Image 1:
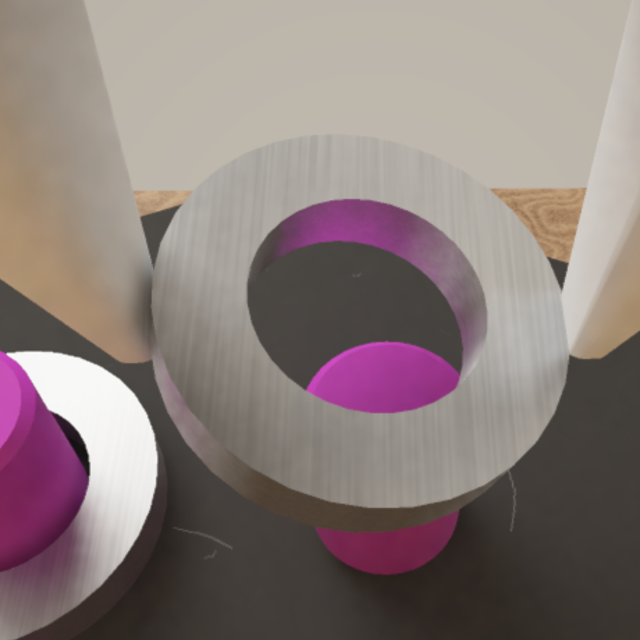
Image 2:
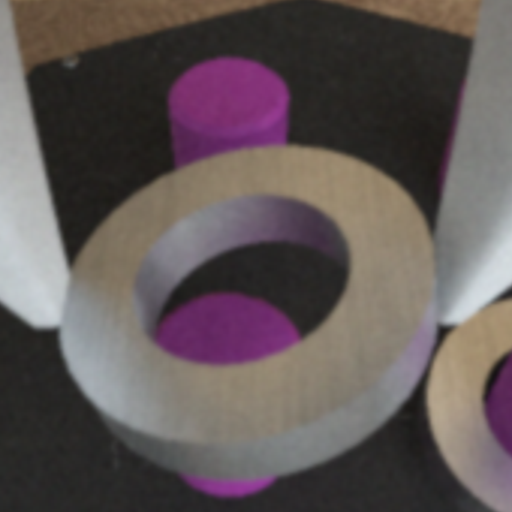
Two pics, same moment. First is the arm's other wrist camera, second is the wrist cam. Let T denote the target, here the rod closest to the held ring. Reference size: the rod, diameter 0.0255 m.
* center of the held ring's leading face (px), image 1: (353, 336)
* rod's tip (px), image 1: (388, 410)
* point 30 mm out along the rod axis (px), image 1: (393, 282)
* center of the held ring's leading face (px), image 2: (255, 317)
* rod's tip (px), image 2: (224, 352)
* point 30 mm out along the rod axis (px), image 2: (218, 234)
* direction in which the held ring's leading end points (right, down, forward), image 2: [0.21, 0.66, 0.72]
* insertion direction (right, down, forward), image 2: [-0.01, 0.60, 0.80]
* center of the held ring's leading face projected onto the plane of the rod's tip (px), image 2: (255, 368)
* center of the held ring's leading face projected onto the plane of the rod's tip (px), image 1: (355, 392)
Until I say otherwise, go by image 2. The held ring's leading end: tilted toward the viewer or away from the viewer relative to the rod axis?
toward
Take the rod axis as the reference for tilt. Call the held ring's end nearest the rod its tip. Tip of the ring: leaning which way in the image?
Right
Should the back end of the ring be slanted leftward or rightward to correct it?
It should be slanted rightward.
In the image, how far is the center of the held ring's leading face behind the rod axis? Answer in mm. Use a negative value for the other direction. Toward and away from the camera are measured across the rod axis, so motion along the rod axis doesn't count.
-3.0
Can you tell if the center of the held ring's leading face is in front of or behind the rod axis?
in front
